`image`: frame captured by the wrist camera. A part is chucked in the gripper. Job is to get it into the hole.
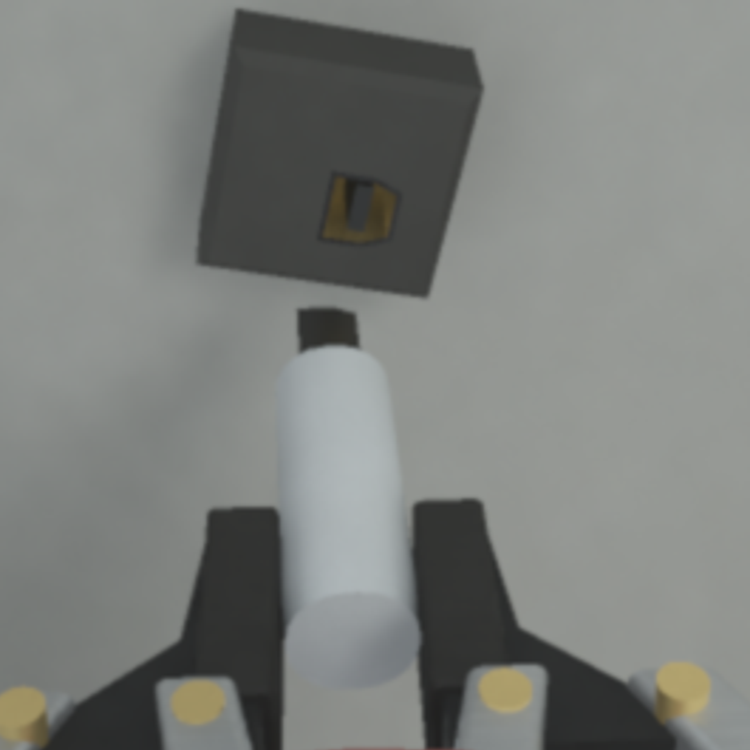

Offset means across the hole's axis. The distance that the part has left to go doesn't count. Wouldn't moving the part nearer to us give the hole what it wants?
Yes
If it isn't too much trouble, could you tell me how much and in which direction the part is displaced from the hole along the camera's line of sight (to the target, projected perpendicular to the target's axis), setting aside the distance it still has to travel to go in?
12.5 mm away from the camera
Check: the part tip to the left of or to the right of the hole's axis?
left
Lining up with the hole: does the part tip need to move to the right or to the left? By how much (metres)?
right, 0.0052 m
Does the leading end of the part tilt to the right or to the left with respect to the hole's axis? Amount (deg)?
left, 1 degree
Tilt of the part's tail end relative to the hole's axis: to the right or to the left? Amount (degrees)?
right, 1 degree
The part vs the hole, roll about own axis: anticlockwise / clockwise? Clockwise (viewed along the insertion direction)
anticlockwise
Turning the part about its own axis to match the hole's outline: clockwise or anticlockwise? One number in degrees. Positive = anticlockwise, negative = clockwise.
-13
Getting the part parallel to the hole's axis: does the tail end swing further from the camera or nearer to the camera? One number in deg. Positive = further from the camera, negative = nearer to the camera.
-1
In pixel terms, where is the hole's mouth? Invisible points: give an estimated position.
[360, 211]
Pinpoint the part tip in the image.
[327, 332]
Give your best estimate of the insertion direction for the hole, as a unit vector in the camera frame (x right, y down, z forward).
[-0.05, -0.52, 0.85]
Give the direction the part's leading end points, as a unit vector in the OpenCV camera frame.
[-0.07, -0.54, 0.84]
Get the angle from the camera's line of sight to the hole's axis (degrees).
29 degrees
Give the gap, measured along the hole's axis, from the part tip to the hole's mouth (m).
0.0075 m
